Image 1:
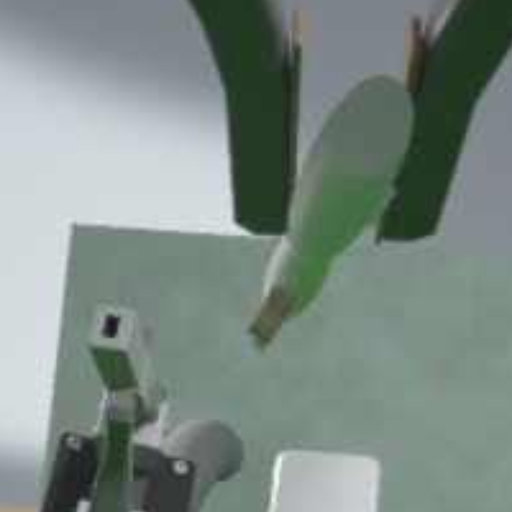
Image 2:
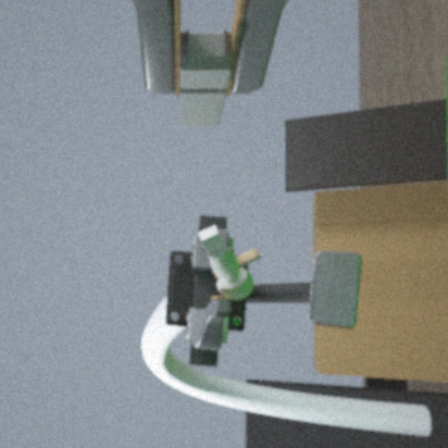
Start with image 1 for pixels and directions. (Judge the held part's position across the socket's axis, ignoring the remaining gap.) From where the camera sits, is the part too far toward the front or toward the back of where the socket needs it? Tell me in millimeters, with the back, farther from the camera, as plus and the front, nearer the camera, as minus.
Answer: -12.3 mm
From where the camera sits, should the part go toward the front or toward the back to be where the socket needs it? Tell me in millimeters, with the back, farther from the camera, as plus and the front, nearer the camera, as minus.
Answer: +12.3 mm
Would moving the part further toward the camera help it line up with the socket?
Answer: No
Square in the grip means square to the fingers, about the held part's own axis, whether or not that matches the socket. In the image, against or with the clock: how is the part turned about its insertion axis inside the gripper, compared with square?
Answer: with the clock
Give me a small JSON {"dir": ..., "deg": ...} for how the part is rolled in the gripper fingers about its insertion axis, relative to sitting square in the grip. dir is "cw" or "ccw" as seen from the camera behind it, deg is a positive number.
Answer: {"dir": "cw", "deg": 28}
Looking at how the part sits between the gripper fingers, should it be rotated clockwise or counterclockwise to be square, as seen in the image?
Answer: Counterclockwise
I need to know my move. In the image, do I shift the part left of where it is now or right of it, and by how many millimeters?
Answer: Left of it, 28.9 mm
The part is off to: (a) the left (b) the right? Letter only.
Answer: b
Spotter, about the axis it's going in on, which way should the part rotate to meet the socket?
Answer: Counterclockwise
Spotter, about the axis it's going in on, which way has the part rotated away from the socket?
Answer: Clockwise
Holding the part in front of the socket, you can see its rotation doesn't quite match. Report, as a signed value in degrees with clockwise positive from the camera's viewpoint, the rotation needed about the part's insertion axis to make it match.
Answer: -22 degrees
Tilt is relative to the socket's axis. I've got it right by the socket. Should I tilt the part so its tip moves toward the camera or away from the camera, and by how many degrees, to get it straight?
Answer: Tip toward the camera, 21°
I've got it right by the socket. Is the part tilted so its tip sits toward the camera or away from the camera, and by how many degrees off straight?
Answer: Tip away from the camera, 21°
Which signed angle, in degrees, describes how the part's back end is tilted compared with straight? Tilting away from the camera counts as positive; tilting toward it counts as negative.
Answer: -21°
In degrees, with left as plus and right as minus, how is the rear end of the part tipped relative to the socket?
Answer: -7°
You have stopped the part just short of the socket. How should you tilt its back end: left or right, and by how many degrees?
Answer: Left, 7°
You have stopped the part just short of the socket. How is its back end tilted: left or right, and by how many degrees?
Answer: Right, 7°
